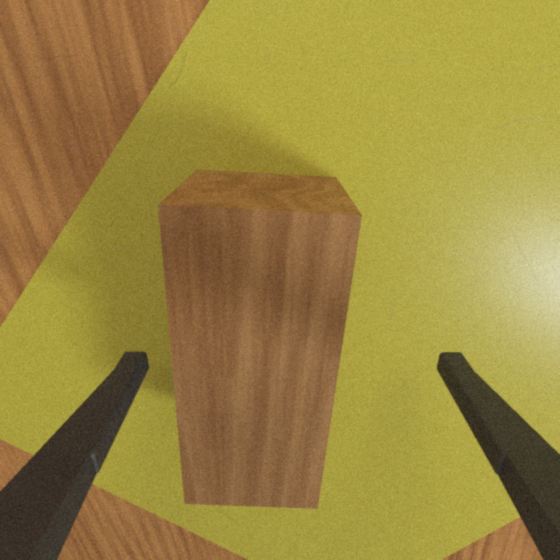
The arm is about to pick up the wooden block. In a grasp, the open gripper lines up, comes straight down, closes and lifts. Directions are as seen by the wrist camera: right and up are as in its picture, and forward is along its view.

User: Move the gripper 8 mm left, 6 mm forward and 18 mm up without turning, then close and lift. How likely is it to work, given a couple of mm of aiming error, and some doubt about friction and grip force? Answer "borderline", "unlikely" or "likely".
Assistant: likely
